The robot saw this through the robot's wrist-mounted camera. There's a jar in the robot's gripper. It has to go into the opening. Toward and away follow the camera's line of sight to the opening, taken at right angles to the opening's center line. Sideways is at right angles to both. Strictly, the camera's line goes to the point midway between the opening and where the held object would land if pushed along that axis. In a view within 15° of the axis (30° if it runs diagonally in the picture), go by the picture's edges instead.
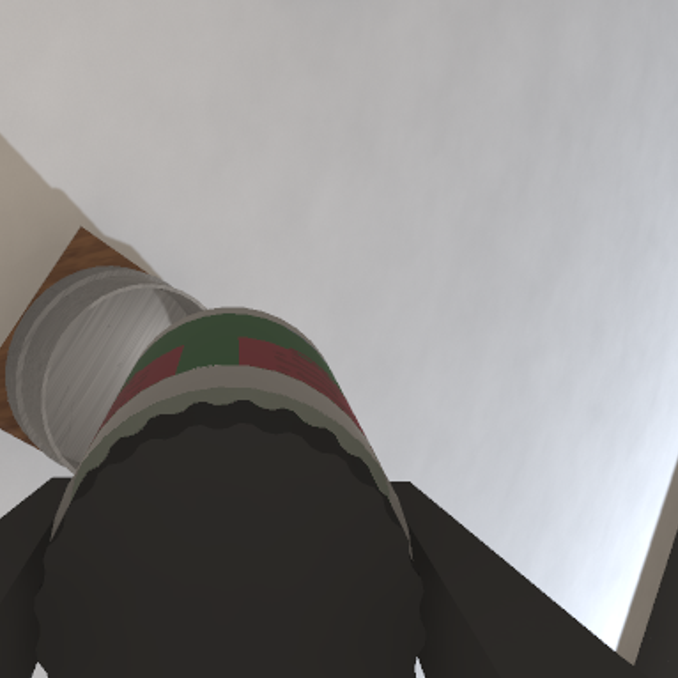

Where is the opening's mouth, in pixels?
(142, 386)
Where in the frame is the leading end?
(231, 415)
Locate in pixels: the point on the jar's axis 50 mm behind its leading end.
(230, 488)
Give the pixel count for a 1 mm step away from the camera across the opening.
2.7
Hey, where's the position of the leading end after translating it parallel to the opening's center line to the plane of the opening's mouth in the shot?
(141, 365)
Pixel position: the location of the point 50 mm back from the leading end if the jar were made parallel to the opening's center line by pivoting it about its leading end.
(353, 481)
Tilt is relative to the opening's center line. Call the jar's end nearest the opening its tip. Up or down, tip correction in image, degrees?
Down 15°
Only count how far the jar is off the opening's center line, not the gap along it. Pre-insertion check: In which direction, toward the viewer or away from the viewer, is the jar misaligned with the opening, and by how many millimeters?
Toward the viewer, 4.0 mm
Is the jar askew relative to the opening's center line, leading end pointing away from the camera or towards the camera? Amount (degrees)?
Away, 27 deg
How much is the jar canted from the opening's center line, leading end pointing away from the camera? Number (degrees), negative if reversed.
+27
